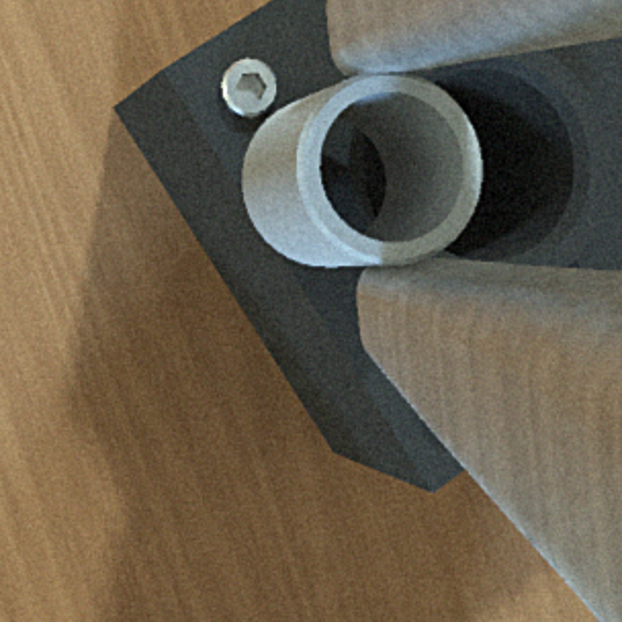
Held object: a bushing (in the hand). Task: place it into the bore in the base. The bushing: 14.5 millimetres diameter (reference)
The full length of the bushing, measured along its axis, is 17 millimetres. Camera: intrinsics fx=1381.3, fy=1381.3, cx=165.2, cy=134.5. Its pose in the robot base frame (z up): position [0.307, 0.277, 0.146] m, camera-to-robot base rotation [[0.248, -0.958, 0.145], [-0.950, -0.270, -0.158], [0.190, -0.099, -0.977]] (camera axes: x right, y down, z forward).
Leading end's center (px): (324, 181)
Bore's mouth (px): (489, 163)
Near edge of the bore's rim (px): (398, 181)
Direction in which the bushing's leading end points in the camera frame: [-0.19, 0.10, 0.98]
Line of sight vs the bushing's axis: 18°
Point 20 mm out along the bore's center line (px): (602, 142)
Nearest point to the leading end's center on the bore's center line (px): (490, 163)
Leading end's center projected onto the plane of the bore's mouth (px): (323, 181)

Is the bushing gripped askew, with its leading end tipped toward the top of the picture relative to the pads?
No

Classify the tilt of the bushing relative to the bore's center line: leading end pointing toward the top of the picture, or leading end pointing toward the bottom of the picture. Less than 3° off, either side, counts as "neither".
neither

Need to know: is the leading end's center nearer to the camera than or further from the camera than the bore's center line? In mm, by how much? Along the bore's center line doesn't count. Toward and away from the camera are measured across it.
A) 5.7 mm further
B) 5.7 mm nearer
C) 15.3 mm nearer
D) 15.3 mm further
C

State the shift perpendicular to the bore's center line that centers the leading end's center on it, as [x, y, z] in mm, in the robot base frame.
[5.6, -14.3, 0.0]

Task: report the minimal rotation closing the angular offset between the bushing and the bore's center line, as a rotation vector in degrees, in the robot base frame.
[0, 0, 0]

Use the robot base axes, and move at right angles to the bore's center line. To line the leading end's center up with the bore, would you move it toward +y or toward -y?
-y
